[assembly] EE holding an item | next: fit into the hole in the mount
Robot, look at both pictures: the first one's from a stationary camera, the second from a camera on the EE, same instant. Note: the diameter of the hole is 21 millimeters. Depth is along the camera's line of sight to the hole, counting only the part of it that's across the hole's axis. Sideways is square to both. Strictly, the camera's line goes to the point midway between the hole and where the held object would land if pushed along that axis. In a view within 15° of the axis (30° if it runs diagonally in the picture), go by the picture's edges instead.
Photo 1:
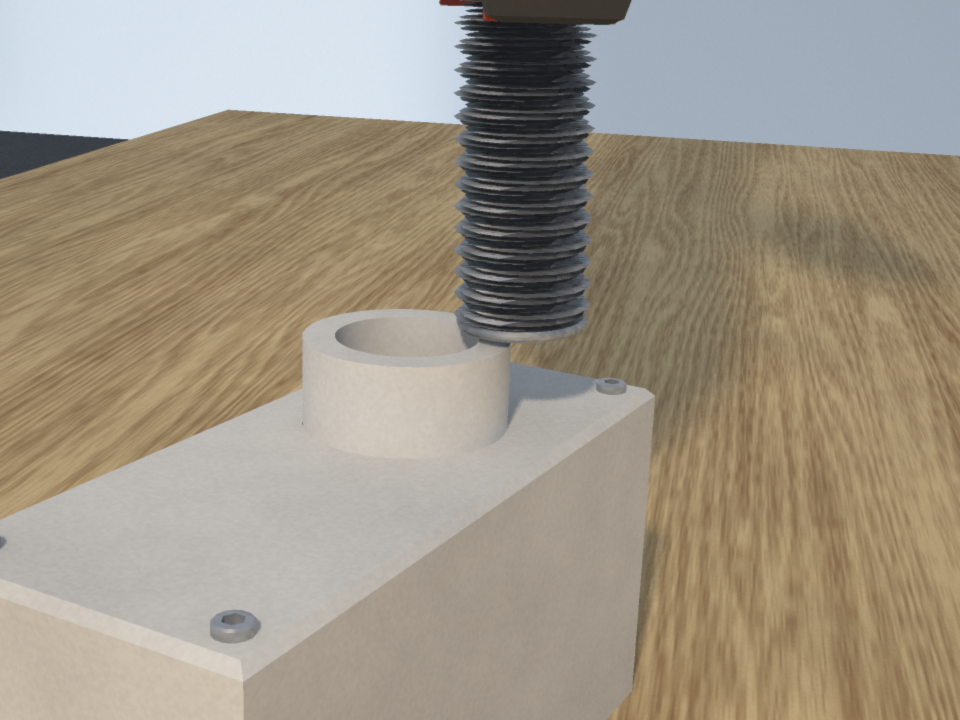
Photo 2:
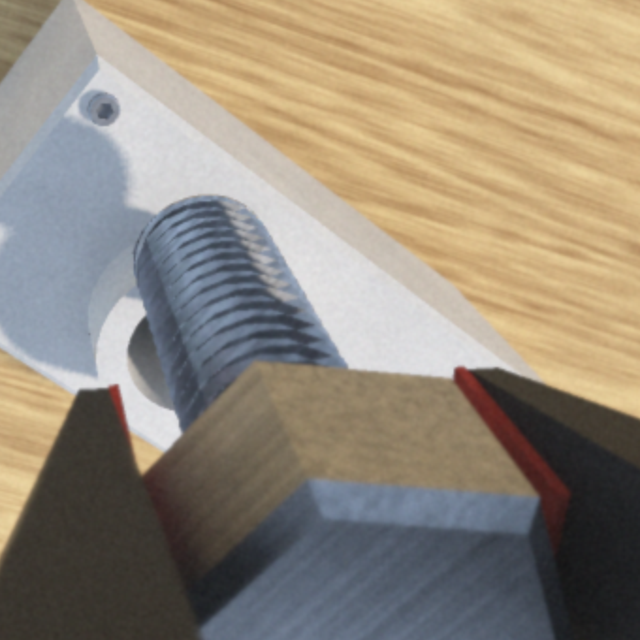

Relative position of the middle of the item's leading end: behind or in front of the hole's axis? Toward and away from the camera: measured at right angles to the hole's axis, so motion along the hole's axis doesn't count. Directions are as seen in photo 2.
In front
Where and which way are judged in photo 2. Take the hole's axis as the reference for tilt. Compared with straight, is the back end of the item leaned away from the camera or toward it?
Away from the camera
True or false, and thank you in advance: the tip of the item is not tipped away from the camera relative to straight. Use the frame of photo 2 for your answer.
True
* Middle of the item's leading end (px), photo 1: (521, 325)
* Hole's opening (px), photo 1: (407, 336)
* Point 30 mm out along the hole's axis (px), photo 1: (412, 128)
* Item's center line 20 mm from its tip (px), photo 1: (523, 191)
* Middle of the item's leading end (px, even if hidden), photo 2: (200, 255)
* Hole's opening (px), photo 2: (195, 353)
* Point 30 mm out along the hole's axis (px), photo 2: (239, 469)
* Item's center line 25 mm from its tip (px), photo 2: (239, 343)
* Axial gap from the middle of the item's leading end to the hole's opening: 1.3 mm
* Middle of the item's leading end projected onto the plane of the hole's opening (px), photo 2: (199, 251)
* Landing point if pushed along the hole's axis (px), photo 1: (521, 334)
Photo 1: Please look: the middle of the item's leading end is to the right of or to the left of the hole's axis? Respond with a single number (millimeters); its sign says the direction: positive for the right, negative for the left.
16.7
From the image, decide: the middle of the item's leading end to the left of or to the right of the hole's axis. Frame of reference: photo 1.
Right
